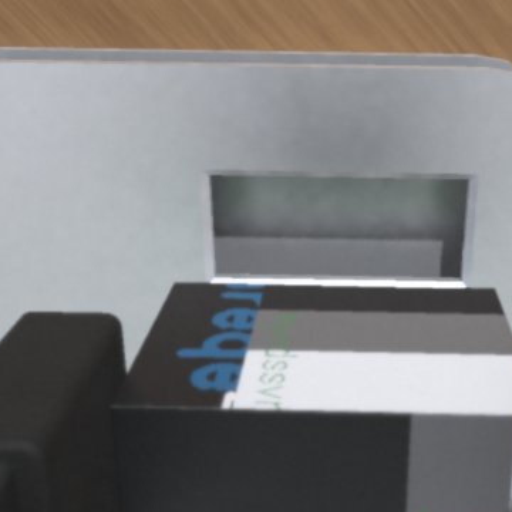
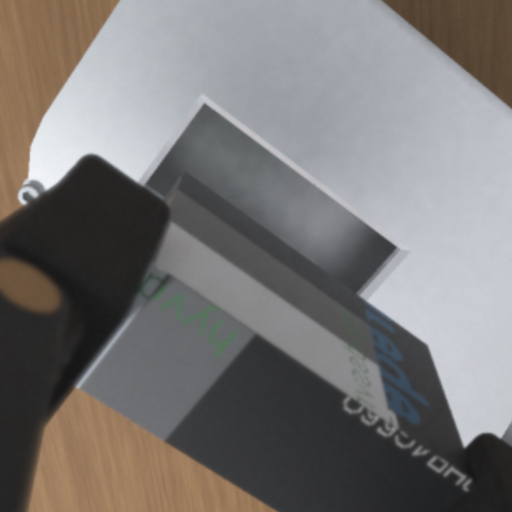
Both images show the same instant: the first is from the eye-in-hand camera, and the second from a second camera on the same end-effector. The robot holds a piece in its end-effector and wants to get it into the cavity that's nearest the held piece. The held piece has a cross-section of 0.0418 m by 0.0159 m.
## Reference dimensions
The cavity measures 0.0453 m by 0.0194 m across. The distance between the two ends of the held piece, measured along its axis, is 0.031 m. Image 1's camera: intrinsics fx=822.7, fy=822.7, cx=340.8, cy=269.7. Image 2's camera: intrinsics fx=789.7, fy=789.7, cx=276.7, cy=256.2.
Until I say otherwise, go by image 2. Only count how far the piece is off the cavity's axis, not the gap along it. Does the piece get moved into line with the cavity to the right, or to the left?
left
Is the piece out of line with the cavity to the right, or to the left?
right
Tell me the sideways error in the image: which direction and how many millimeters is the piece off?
Right, 1 mm
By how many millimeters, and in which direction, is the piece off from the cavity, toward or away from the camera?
1 mm toward the camera
